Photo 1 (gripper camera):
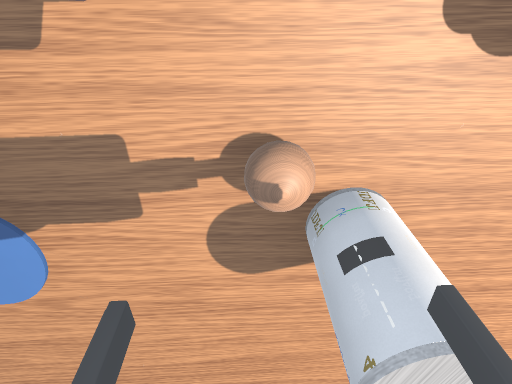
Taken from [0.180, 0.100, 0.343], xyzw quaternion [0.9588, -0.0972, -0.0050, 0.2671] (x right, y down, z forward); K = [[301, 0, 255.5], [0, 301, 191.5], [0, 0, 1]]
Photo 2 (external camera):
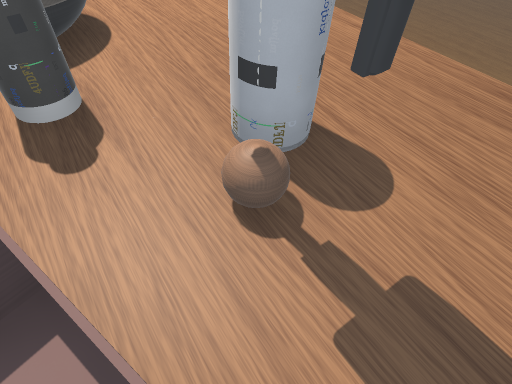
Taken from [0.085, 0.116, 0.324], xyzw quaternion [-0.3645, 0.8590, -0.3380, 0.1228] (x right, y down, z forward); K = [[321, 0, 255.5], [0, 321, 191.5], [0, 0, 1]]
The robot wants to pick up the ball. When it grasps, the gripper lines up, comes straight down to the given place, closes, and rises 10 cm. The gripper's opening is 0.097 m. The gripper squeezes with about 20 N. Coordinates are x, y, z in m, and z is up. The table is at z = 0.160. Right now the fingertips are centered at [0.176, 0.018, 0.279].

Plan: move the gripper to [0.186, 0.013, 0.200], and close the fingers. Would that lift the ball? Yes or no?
No

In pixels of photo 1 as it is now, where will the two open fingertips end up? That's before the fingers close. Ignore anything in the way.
[197, 190] and [371, 184]

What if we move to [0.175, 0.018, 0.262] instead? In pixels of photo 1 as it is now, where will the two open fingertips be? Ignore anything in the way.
[145, 273] and [404, 261]

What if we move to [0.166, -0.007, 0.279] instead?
[132, 359] and [395, 345]

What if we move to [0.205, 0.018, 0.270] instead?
[221, 275] and [502, 262]

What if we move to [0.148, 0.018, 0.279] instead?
[51, 325] and [347, 310]

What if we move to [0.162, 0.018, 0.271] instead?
[100, 300] and [379, 286]

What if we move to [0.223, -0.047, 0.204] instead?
[280, 264] and [431, 257]
